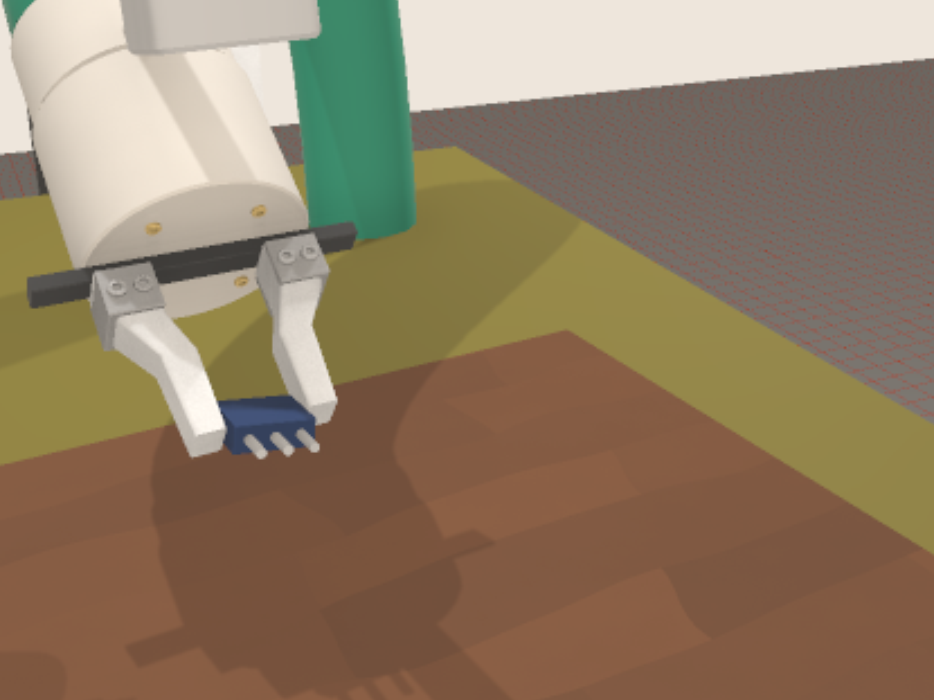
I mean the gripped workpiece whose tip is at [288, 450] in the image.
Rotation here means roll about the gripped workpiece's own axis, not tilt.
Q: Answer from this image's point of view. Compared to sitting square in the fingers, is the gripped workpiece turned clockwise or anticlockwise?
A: clockwise

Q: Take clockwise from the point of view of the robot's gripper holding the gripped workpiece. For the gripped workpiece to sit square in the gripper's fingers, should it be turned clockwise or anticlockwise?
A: clockwise

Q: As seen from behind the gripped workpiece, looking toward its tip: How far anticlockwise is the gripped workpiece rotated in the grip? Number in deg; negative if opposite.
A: 9

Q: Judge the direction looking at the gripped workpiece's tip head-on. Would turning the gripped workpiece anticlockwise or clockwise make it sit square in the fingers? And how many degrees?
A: 9 deg anticlockwise

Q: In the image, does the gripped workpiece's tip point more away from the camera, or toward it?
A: toward
